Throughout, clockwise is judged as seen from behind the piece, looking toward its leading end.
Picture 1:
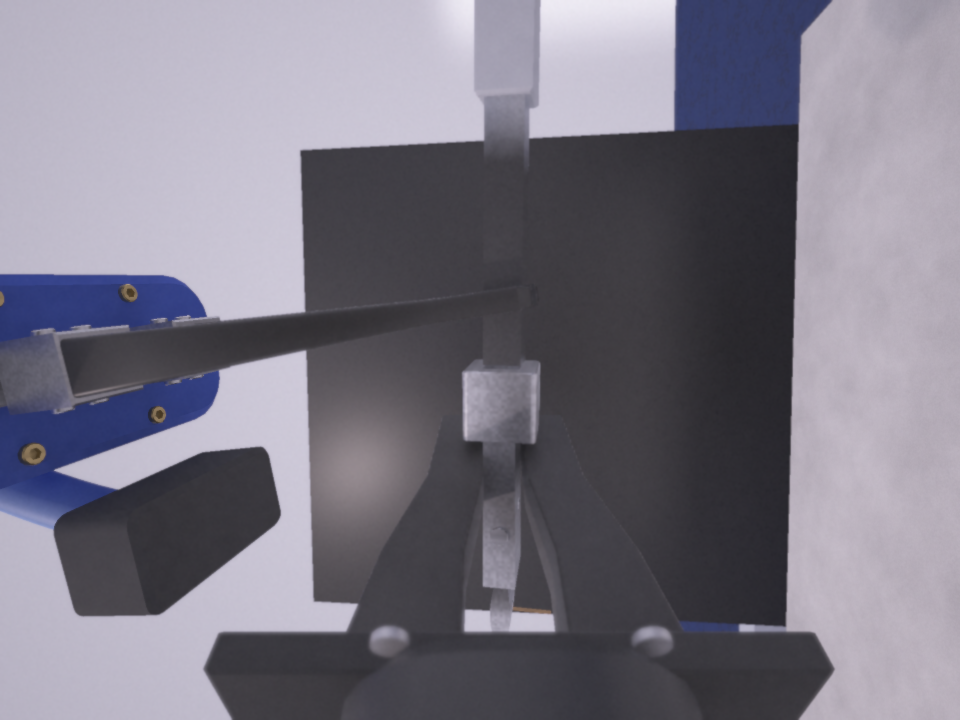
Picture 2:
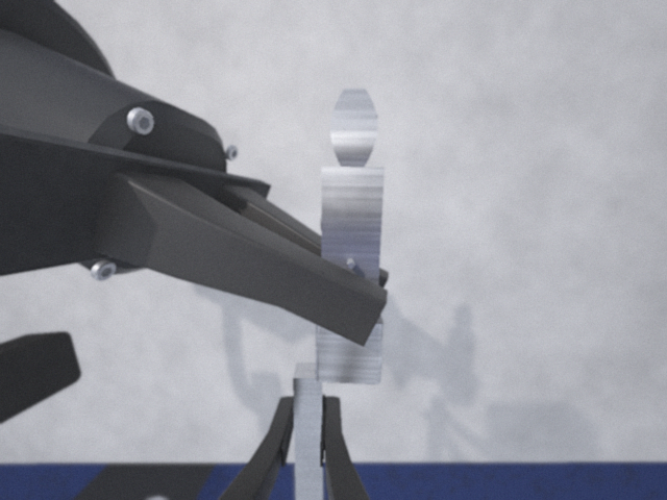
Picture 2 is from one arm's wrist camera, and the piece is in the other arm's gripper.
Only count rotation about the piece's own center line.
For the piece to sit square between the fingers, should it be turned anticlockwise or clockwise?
clockwise

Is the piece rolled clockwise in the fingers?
no
